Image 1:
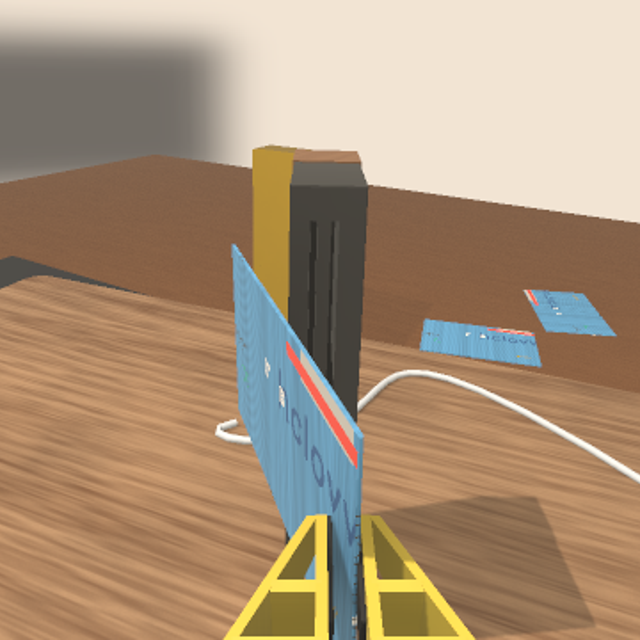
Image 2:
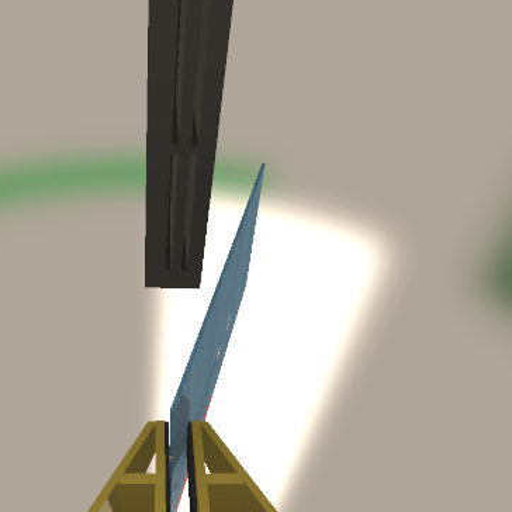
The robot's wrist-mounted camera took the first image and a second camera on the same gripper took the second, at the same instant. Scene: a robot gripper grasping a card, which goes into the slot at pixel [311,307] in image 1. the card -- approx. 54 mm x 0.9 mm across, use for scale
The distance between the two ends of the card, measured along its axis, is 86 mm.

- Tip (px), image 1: [236, 330]
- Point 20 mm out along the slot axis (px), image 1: [311, 338]
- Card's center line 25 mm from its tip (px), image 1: [259, 375]
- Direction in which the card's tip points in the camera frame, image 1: [-0.35, -0.29, 0.89]
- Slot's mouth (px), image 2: [188, 218]
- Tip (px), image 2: [253, 229]
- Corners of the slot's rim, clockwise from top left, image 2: [190, 155], [197, 155], [187, 271], [181, 271]
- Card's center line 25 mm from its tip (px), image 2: [237, 279]
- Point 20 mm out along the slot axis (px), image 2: [191, 259]
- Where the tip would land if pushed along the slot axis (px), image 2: [250, 212]
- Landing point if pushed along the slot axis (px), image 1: [240, 317]
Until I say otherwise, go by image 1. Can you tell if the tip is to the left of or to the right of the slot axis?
Left
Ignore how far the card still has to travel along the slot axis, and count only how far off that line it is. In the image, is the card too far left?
Yes
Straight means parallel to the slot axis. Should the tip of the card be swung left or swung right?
It should be swung right.
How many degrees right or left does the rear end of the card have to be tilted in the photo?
20.6° left.
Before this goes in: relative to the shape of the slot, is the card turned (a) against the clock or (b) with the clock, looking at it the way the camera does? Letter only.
a
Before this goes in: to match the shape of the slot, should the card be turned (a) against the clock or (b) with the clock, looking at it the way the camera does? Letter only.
b
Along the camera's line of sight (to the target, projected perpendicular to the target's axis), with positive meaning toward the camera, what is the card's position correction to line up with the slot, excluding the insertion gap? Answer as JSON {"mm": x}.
{"mm": 6.6}
